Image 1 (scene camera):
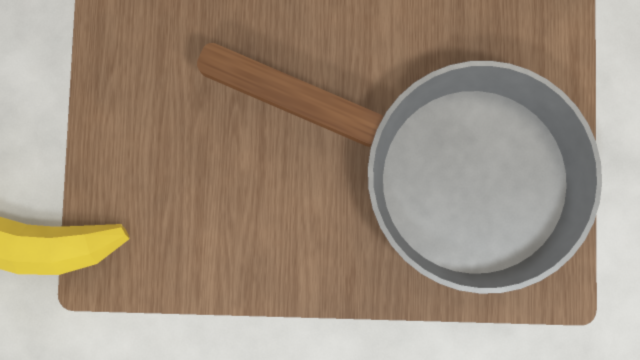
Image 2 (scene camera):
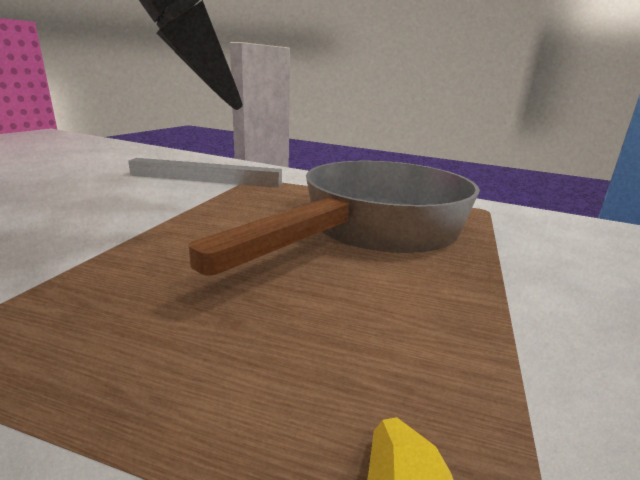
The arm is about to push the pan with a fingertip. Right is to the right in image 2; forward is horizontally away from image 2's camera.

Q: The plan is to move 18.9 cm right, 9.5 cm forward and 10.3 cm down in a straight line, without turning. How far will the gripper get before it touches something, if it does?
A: About 21.0 cm
